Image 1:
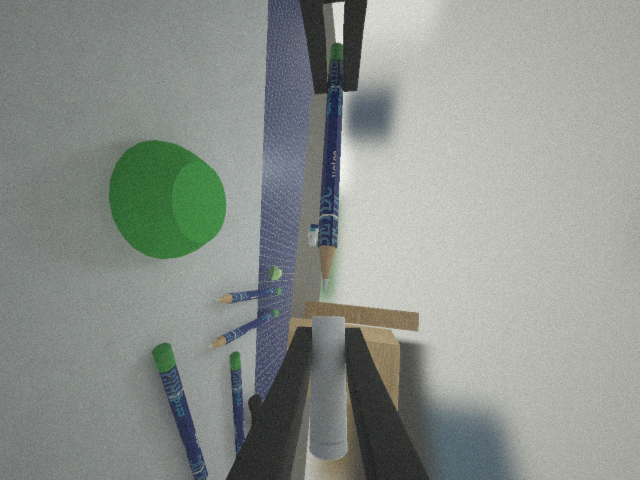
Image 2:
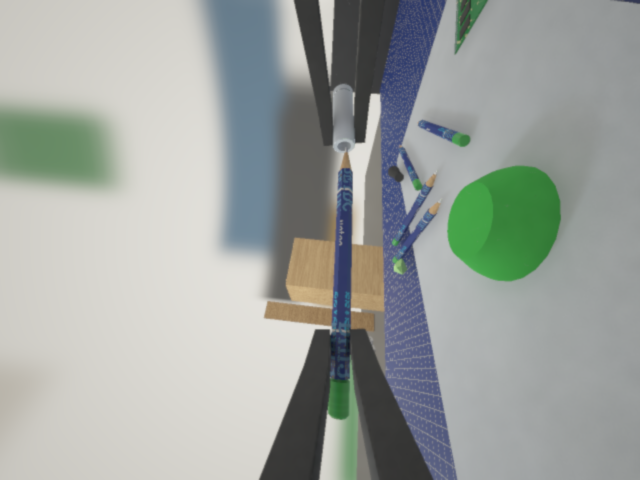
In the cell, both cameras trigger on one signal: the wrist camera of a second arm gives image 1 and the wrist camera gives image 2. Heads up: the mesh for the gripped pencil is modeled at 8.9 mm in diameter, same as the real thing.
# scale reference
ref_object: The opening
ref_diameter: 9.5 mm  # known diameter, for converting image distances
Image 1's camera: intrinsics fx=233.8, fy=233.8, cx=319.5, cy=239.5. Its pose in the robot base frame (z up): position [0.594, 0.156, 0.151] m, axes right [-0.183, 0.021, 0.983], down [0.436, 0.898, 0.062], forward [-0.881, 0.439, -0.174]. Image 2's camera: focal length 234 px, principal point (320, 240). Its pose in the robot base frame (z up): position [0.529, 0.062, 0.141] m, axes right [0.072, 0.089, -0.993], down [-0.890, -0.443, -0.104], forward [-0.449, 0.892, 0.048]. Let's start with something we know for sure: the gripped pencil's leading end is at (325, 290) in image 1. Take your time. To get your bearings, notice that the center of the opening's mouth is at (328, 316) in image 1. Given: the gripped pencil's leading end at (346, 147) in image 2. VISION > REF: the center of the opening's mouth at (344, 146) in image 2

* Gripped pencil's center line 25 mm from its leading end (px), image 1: (327, 233)
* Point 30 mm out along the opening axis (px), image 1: (328, 252)
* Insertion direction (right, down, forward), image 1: [-0.01, 0.94, -0.33]
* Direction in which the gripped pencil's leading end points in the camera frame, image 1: [-0.06, 0.96, -0.28]
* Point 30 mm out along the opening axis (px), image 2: (345, 184)
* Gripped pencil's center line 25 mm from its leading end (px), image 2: (345, 181)
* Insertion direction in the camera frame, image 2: [0.01, -0.95, 0.32]
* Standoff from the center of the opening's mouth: 10.5 mm
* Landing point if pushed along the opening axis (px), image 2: (346, 134)
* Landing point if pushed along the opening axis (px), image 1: (324, 316)

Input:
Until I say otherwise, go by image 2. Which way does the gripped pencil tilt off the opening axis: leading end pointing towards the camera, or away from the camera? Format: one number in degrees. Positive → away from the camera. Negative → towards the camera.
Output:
+3

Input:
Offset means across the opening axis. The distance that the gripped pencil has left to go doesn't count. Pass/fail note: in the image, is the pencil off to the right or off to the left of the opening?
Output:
Off to the right

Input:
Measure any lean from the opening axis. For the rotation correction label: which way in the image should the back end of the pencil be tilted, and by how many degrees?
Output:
Right, 3°

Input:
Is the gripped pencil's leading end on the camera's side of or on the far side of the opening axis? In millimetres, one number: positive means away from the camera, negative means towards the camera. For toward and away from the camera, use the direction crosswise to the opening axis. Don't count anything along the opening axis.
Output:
-11.1

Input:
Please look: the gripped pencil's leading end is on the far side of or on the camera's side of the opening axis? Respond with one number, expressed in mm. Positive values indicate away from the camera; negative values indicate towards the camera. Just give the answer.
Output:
-11.1

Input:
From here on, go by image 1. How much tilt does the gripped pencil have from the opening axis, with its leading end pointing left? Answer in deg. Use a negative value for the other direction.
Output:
+3

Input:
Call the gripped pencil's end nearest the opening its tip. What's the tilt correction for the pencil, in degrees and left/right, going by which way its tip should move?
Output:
3° right

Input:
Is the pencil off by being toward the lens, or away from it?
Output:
Toward the lens, 11.1 mm.

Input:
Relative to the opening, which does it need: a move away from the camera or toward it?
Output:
away

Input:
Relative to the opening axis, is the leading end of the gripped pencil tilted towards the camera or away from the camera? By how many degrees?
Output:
3 degrees away

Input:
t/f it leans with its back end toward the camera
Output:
true
